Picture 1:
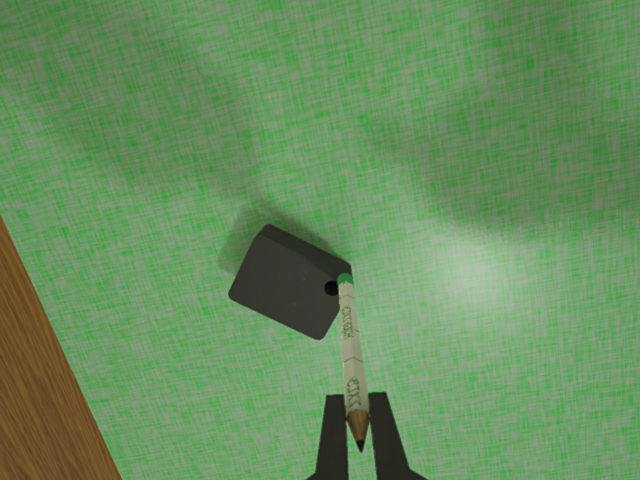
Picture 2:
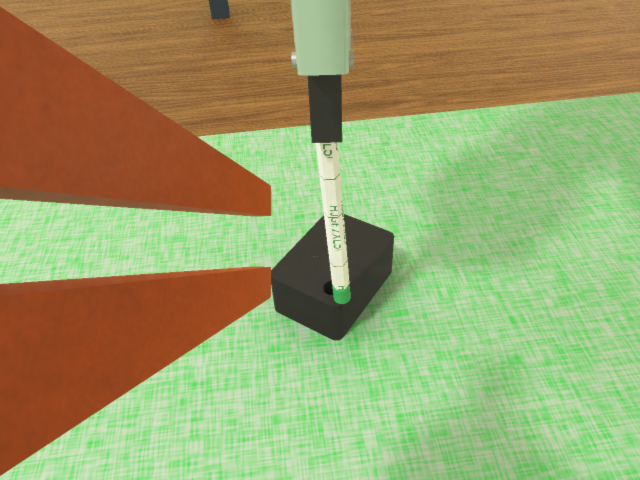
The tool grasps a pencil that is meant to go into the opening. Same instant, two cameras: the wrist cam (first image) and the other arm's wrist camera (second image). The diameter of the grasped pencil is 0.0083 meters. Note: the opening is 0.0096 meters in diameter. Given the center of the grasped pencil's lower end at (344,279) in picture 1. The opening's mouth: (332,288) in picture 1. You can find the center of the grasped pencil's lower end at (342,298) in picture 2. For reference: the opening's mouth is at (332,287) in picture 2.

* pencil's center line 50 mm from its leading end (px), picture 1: (349,326)
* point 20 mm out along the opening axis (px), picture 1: (332,303)
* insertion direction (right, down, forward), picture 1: [0.04, -0.27, 0.96]
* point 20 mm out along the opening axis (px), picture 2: (331,260)
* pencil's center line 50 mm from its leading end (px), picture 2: (334,224)
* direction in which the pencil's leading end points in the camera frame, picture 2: [0.09, 0.72, 0.69]
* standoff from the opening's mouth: 0.3 mm
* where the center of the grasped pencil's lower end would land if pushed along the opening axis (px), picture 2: (342,299)
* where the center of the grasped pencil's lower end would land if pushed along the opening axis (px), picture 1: (344,279)
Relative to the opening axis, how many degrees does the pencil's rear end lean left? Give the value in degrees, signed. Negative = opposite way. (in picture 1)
-1
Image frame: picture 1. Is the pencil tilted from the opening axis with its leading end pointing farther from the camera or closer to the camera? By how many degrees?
closer, 3 degrees
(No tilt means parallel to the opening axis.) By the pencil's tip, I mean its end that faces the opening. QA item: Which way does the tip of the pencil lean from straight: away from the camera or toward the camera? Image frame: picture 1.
The tip leans 3° toward the camera.
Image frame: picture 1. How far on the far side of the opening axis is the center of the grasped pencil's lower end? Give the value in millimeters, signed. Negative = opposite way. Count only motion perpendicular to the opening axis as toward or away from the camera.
-5.5
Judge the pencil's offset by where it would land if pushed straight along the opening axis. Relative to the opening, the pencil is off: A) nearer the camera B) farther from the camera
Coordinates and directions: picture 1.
A
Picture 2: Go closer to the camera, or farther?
Farther.
